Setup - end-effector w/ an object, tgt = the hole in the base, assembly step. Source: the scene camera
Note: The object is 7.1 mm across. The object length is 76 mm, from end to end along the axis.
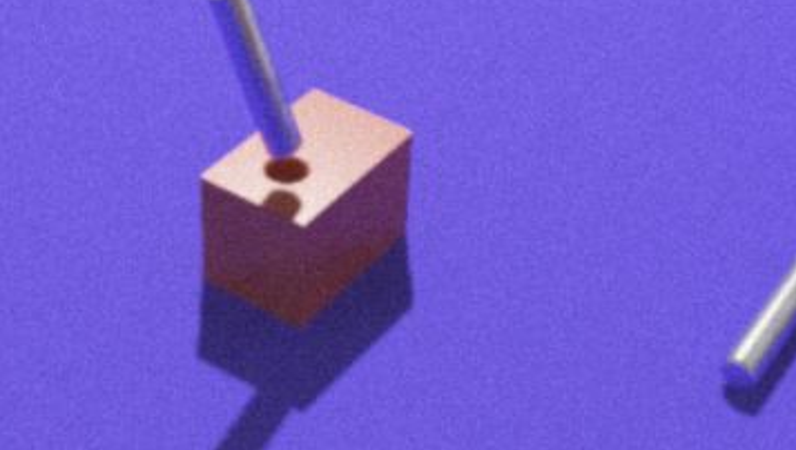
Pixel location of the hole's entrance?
x=286, y=169

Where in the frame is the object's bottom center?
x=286, y=150

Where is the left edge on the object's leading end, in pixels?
x=271, y=154

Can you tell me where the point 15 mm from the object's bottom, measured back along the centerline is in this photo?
x=259, y=79

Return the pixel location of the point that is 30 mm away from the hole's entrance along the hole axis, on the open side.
x=289, y=33

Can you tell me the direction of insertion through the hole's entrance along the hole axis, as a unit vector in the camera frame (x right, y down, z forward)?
[-0.03, 0.84, 0.55]

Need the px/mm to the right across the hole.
5.5

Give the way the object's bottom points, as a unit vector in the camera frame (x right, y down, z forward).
[0.30, 0.87, 0.40]

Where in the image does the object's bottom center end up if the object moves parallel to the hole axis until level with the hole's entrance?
x=285, y=180

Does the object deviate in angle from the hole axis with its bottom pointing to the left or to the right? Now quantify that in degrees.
19 degrees right

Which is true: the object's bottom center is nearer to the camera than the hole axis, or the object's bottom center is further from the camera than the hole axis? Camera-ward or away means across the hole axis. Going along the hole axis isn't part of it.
nearer

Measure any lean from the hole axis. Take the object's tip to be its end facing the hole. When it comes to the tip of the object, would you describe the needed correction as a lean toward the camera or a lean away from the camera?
Away
